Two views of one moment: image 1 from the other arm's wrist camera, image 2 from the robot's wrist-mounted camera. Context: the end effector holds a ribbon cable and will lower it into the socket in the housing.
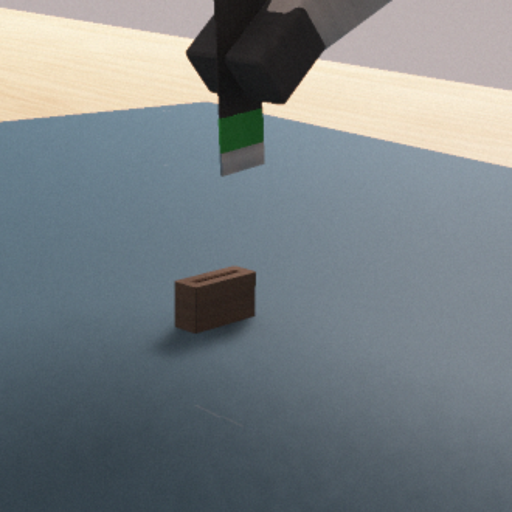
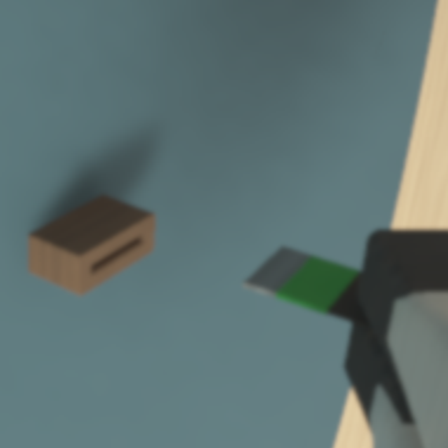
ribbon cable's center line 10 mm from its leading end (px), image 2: (343, 291)
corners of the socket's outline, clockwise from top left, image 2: (92, 266), (144, 234), (144, 241), (92, 273)
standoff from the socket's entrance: 0.0205 m
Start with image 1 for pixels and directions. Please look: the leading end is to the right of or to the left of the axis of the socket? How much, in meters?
right, 0.0046 m
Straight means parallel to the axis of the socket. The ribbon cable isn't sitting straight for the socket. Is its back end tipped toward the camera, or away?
Toward
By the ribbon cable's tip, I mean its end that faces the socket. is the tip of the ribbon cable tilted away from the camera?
yes
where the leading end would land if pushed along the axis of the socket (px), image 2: (120, 210)
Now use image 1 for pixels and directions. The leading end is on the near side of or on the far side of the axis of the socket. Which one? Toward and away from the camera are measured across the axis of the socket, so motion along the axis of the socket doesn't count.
near side
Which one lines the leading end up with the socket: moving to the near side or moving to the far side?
far side
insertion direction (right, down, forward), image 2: [-0.75, -0.32, 0.58]
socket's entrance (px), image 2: (119, 253)
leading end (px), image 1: (242, 169)
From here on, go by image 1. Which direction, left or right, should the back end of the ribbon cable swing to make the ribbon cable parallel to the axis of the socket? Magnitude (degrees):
right, 3 deg
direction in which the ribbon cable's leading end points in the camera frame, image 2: [-0.80, -0.28, 0.53]
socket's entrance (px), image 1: (215, 276)
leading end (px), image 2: (263, 265)
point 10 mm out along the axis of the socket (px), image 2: (183, 280)
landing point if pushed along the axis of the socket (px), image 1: (241, 283)
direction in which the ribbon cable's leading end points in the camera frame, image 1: [0.03, 0.91, 0.40]
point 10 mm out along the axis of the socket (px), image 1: (216, 222)
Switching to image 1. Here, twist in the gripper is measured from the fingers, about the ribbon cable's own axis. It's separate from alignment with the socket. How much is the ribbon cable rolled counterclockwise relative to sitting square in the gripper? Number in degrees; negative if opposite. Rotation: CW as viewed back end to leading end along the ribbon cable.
0
